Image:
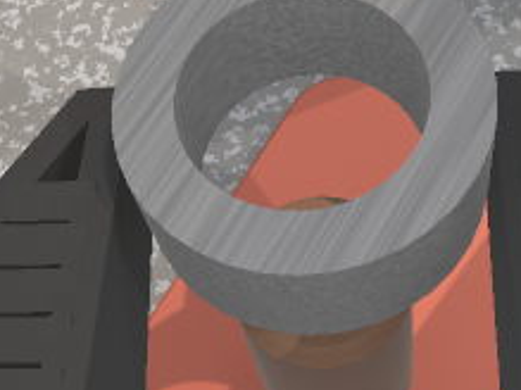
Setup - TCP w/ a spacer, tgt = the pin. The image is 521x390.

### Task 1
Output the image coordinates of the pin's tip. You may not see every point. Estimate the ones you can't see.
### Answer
[319, 272]
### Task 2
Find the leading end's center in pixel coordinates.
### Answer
[313, 170]
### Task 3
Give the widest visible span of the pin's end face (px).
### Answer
152 px
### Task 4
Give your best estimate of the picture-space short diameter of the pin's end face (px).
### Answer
142 px
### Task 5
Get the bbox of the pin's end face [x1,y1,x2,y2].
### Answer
[244, 204, 395, 346]
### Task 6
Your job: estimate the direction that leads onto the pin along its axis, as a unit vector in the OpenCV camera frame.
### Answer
[0.13, 0.51, 0.85]
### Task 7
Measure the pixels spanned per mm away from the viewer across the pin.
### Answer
10.4
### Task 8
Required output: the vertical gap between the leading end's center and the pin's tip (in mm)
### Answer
5.2 mm
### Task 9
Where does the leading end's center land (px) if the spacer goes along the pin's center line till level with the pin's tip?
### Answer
[317, 196]
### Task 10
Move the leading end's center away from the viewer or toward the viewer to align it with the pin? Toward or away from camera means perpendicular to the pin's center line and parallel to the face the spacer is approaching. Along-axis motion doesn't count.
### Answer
toward
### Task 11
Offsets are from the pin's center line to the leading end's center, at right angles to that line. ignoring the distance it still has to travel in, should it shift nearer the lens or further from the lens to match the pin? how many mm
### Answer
nearer the lens, 7.6 mm
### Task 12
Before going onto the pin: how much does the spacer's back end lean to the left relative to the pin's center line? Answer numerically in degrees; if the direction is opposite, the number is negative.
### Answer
0.3
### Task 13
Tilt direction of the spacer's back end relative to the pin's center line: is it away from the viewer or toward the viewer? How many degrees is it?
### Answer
away, 0.2°
